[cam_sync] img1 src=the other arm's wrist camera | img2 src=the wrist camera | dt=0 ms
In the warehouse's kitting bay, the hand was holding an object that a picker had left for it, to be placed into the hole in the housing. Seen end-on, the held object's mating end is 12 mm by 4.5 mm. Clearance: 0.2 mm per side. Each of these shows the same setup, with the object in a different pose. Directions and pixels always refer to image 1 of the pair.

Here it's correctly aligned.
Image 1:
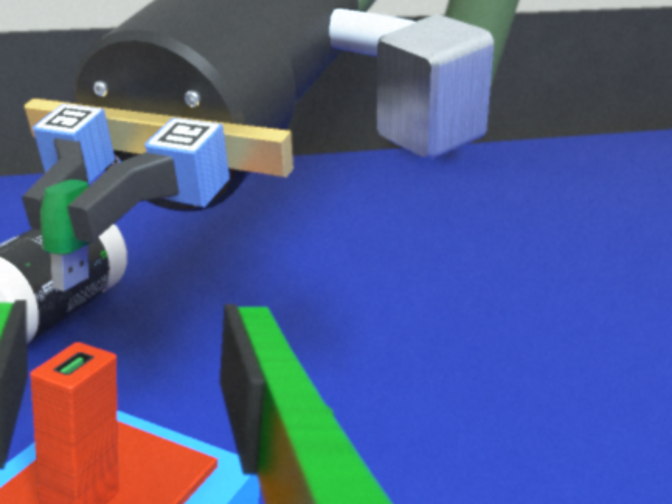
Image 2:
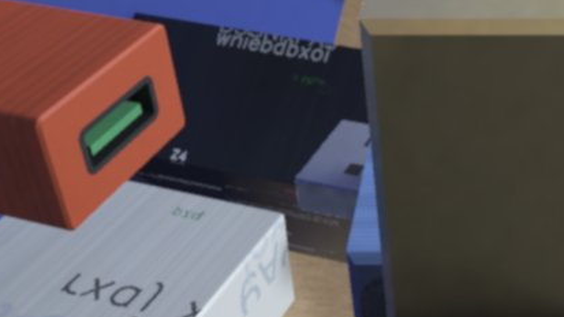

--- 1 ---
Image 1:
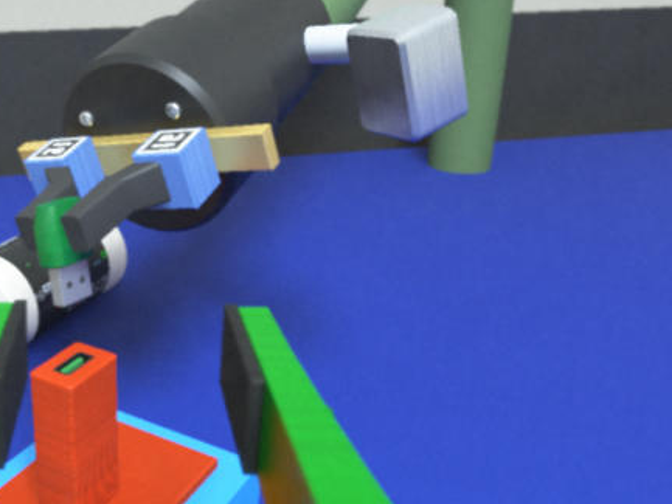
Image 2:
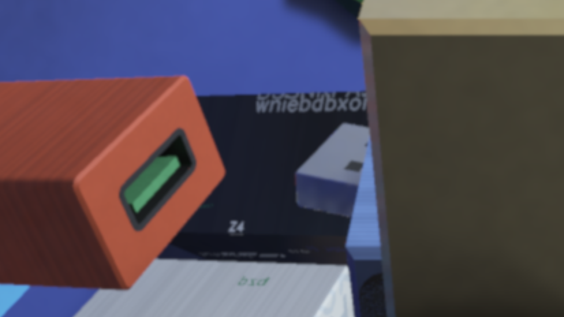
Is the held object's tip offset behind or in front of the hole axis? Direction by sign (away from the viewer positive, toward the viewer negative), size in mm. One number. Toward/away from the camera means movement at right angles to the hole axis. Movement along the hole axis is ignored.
-2
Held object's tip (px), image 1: (73, 300)
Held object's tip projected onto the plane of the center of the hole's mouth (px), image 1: (76, 365)

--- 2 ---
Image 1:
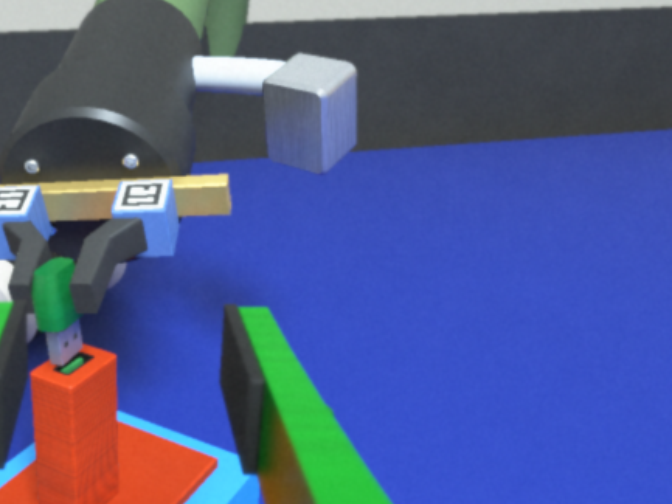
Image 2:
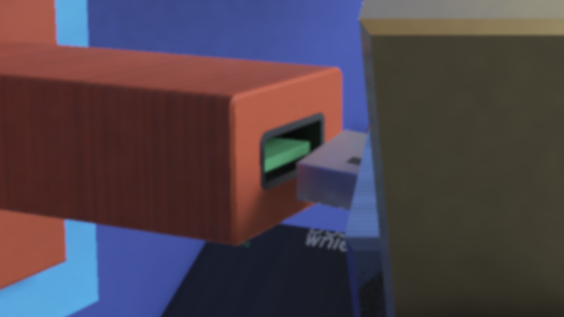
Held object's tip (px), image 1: (67, 355)
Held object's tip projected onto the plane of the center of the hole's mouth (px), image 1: (67, 363)

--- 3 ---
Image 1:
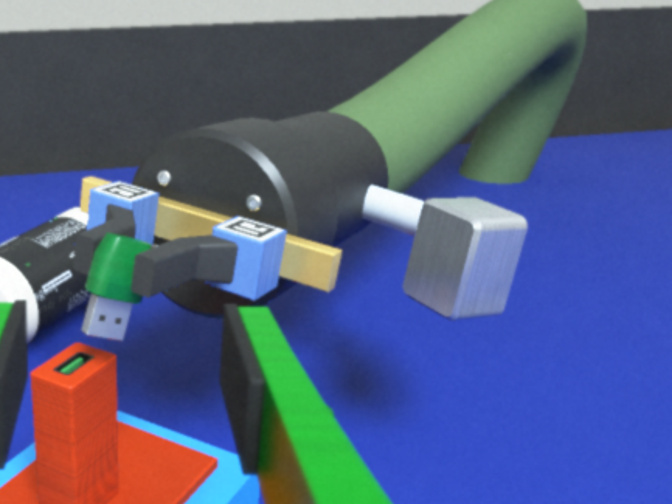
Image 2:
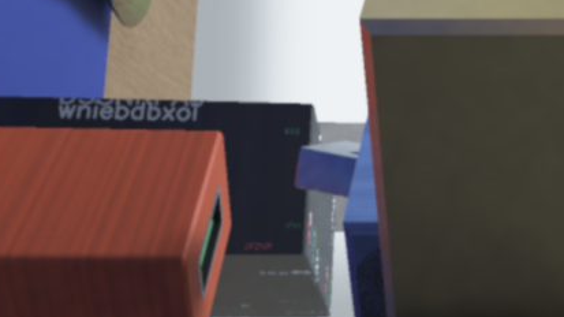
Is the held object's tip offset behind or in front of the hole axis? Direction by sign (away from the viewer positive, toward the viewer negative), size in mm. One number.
-8
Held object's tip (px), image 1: (101, 335)
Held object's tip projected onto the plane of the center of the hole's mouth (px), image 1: (103, 374)

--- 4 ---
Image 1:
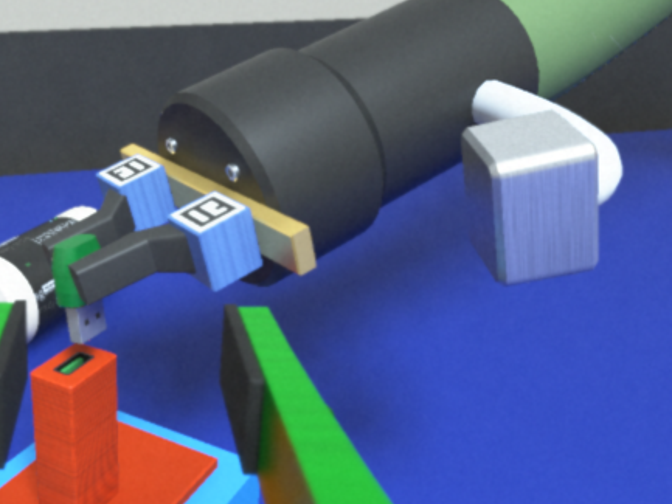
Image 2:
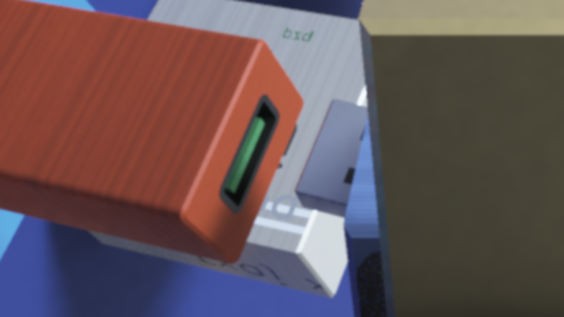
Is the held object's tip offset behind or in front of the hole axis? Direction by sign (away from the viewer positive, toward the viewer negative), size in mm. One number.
-3
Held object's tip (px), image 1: (89, 335)
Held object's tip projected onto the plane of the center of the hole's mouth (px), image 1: (90, 367)
